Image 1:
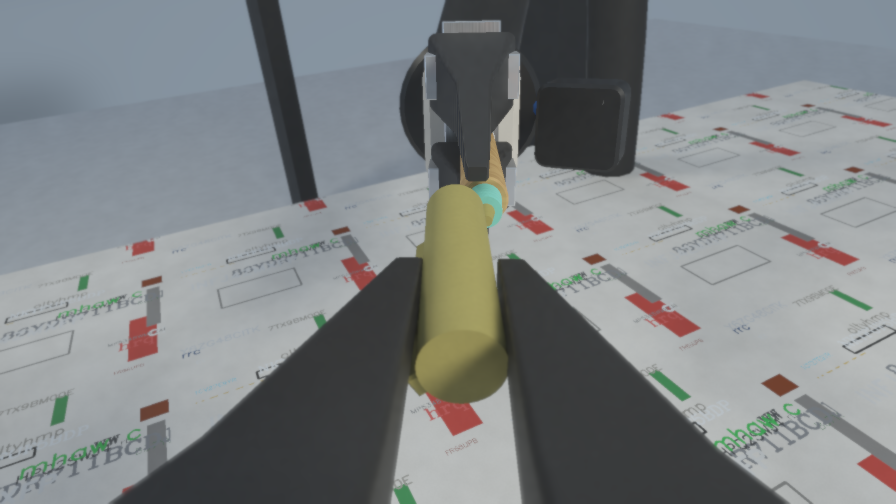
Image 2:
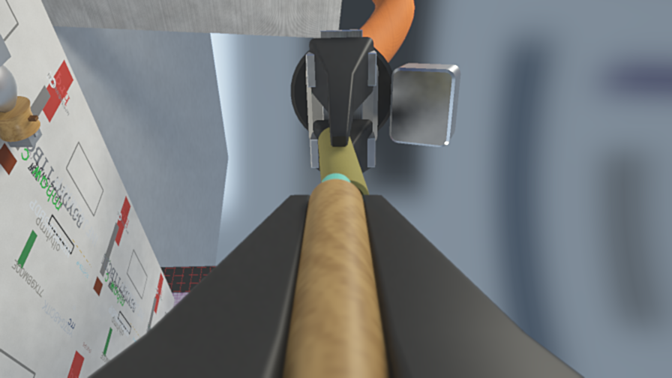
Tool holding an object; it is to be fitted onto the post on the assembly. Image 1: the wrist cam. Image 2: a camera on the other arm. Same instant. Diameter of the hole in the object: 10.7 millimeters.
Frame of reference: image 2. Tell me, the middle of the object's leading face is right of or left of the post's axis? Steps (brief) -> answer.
Leading end at [347, 202], post at [336, 179]
Gap along the axis ≈ 1.6 mm
Pushed straight on, it lands at [347, 204]
Its miss has a component of 10.6 px right
Scale that way ≈ 3.52 px/mm
Offset = 10.6 / 3.52 = 3.0 mm
Answer: right
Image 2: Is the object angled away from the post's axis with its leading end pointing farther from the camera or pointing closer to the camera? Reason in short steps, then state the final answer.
Leading end at [347, 202]
50 mm back along its center line: [335, 147]
If it were straight, that would be at [344, 151]
The difference has a component of 4.1 px closer to the camera
At about 2.39 px/mm, that's 4.1 / 2.39 = 1.7 mm
Its tail end leans asin(1.7 / 50) = 2° that way, so its leading end points farther from the camera
Answer: farther
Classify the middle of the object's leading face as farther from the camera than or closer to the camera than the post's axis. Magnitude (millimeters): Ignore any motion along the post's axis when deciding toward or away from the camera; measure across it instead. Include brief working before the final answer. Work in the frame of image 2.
Image 2: leading end at [347, 202], post at [336, 179]
Image 1: leading end at [455, 210], post at [486, 221]
Let g be the gap along the axis, d the offset away from image 2's camera, and s the offset to the right in image 2
s ≈ 3.0 mm
In image 2 it looks -6.5 mm out along the axis: 0.36 g - 0.93 d + 0.03 s = -6.5
In image 1 it looks -7.2 mm across the axis (right is positive): -0.99 d + 0.15 s = -7.2
Solving: g = 1.7 mm, d = 7.7 mm
Answer: 7.7 mm farther
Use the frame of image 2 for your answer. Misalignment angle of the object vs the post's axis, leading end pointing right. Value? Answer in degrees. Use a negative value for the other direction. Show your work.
Leading end at [347, 202]
50 mm back along its center line: [335, 147]
If it were straight, that would be at [344, 151]
The difference has a component of 8.4 px left
At about 2.49 px/mm, that's 8.4 / 2.49 = 3.4 mm
Its tail end leans asin(3.4 / 50) = 4° that way, so its leading end points right
Answer: 4
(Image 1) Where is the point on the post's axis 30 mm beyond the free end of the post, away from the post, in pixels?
[492, 276]
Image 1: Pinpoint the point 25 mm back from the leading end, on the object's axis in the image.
[457, 261]
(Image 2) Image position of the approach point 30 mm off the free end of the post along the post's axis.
[336, 148]
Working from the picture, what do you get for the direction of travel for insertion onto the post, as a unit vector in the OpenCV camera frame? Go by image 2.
[0.00, 0.38, -0.93]
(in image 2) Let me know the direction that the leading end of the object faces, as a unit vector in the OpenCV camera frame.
[0.07, 0.41, -0.91]
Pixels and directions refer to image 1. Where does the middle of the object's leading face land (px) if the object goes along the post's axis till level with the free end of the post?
[455, 208]
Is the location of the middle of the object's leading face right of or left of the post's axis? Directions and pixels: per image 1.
left
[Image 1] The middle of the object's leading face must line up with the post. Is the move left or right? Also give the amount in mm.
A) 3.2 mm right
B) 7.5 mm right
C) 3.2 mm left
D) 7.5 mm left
B
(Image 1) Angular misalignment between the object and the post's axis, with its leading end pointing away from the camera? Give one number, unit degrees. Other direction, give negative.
-4
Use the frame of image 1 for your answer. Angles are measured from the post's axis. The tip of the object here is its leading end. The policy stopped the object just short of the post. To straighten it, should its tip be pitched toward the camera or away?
Its tip should be pitched away from the camera.
